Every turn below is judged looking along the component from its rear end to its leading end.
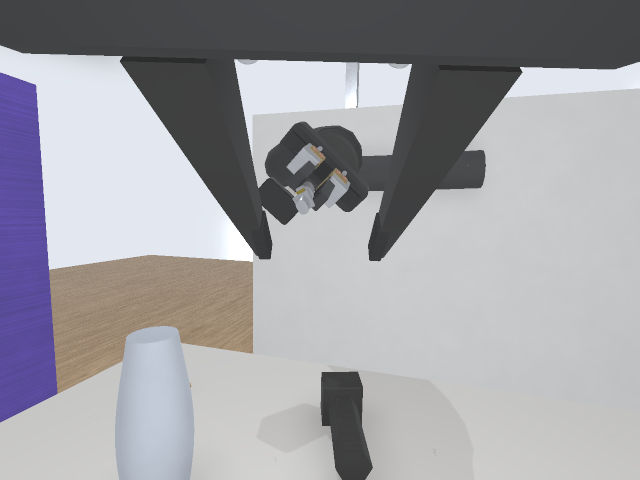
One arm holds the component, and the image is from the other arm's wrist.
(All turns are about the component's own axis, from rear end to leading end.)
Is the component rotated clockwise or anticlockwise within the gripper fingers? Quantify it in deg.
anticlockwise, 17.8°
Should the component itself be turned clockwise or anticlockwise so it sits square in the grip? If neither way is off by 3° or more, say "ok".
clockwise
